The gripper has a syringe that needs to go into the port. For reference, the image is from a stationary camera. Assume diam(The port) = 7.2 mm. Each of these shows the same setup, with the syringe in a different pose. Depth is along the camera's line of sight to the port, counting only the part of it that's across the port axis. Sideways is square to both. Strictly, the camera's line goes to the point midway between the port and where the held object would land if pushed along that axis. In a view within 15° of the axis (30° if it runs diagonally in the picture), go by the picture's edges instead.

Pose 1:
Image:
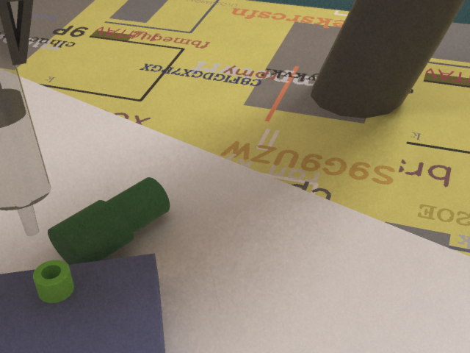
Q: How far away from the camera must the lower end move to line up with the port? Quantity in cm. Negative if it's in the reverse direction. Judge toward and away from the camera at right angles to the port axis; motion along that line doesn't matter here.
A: 0.94
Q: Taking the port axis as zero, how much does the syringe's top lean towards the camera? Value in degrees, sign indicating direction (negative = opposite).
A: -10
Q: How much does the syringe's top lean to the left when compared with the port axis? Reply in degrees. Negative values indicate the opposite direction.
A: 1
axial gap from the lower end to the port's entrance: 2.82 cm

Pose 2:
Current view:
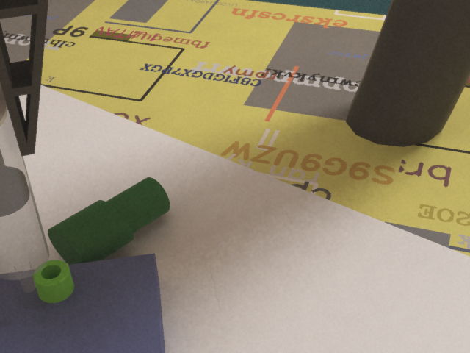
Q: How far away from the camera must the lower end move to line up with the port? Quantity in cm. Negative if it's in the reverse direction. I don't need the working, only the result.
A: 0.86
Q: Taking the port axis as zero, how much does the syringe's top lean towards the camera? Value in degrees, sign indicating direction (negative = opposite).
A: 2
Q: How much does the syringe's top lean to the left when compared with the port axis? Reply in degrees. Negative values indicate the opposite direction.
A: 0
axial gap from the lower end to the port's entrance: 0.39 cm

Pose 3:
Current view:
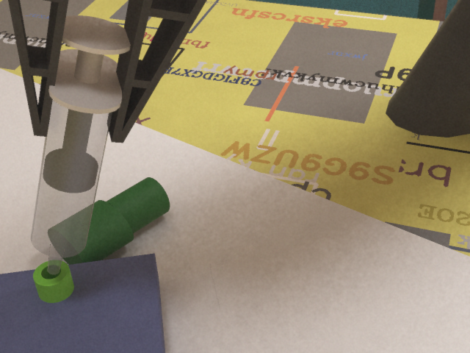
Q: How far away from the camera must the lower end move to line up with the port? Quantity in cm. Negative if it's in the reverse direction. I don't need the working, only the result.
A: 0.12
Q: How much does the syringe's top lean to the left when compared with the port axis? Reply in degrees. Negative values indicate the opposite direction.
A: -18
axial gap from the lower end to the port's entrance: 0.14 cm

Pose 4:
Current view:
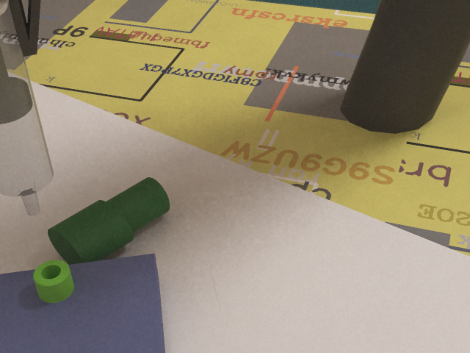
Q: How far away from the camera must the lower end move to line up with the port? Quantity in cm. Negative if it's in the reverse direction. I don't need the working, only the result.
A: 0.00
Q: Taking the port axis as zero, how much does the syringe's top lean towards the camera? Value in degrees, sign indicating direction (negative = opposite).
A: 0
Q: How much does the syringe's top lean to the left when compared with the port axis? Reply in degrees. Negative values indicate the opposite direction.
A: 0
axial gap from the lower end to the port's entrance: 2.91 cm

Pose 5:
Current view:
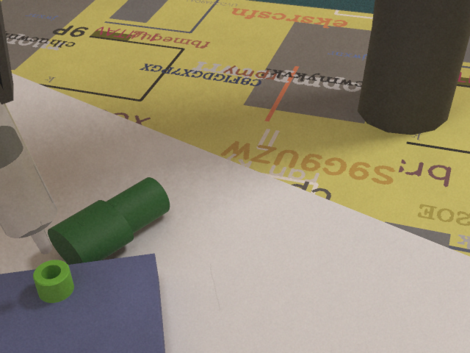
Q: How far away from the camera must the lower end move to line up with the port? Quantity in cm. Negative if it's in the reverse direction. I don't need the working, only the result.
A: 0.05
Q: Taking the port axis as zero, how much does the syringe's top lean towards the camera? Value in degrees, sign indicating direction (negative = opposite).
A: -6
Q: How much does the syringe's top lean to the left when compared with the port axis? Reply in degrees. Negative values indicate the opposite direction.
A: 9
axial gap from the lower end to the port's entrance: 1.12 cm

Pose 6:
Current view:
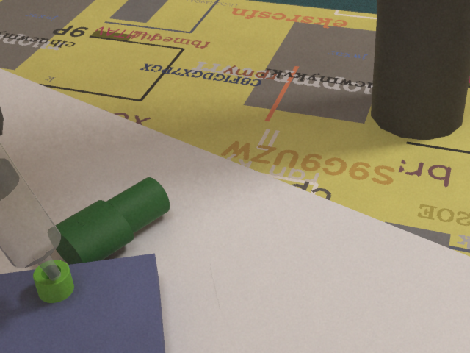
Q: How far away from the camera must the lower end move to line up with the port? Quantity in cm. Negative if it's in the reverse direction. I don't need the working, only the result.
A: 0.53
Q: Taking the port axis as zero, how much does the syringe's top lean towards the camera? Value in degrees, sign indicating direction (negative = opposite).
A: -8
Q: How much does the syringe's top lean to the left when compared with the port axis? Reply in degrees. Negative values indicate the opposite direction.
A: 15
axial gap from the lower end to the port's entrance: 0.23 cm

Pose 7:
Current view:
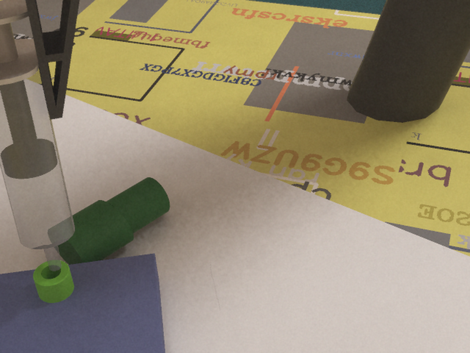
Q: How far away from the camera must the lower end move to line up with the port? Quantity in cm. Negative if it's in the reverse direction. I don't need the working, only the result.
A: 0.18
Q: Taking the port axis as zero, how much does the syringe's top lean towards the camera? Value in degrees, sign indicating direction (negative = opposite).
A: -9
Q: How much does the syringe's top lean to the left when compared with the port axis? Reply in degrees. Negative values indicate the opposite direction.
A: -2
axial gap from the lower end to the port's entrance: 0.32 cm

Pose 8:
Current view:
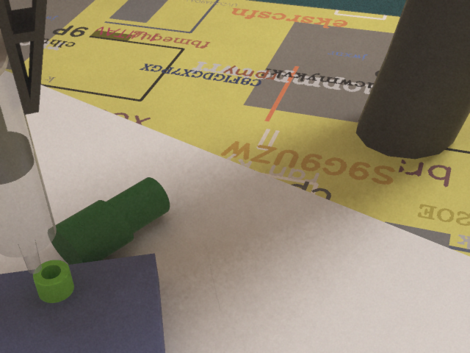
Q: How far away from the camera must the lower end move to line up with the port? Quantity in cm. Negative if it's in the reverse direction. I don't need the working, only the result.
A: 2.15
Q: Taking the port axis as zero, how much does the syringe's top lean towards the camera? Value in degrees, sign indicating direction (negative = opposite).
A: 0
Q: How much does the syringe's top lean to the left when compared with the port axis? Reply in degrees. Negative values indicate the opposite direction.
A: 0
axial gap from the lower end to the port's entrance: 2.35 cm
